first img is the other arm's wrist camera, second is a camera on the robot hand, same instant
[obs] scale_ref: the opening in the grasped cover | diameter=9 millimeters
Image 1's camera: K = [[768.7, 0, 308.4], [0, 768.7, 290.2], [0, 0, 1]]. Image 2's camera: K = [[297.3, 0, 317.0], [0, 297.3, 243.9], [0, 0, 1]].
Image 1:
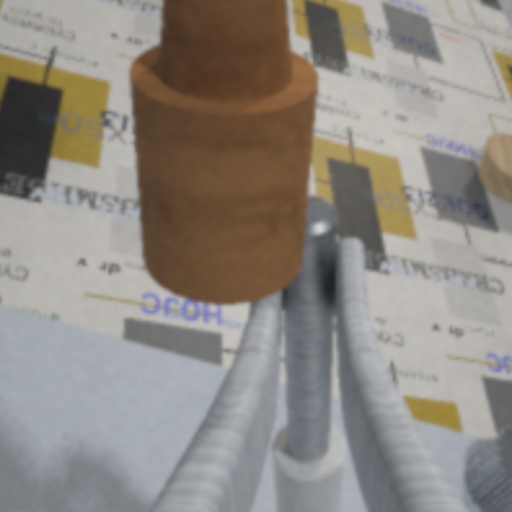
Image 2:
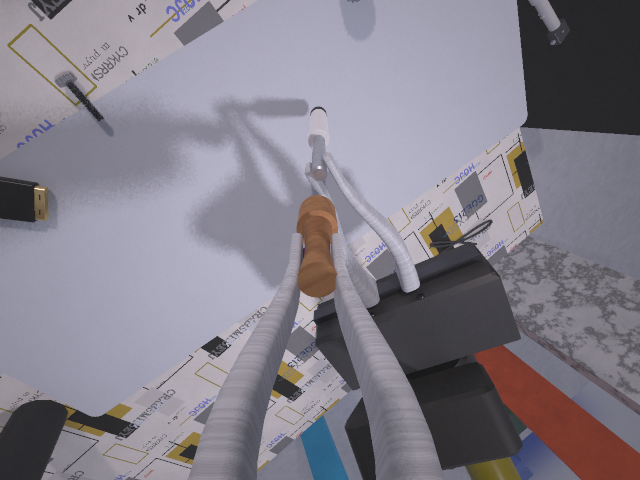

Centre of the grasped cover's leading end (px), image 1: (223, 255)
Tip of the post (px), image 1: (308, 209)
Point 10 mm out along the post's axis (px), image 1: (308, 151)
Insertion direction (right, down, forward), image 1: [0.00, 0.69, 0.72]
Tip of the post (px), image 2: (319, 174)
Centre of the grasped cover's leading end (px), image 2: (317, 212)
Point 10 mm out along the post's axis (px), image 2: (319, 182)
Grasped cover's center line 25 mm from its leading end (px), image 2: (317, 231)
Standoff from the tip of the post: 5.9 mm
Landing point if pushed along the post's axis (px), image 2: (317, 207)
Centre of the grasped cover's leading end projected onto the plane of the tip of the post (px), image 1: (227, 288)

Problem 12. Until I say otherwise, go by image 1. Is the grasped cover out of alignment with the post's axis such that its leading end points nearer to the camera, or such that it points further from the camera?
Nearer

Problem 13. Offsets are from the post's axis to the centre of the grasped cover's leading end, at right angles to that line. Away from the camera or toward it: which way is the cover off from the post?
toward

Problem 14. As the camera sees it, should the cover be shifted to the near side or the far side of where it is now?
the far side

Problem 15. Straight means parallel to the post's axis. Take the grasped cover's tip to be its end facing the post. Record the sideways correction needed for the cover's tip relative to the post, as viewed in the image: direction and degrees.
Right, 5°
